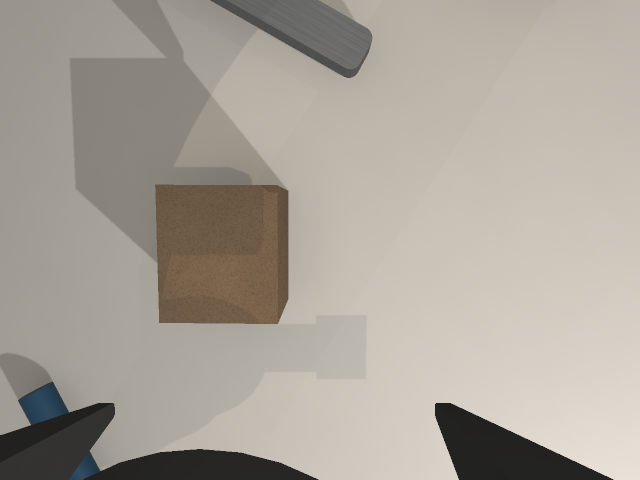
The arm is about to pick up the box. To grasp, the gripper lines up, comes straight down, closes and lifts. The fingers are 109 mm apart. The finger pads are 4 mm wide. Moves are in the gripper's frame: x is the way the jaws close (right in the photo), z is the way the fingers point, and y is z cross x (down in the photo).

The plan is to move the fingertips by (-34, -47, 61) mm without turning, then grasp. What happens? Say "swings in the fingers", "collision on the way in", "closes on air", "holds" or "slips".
holds
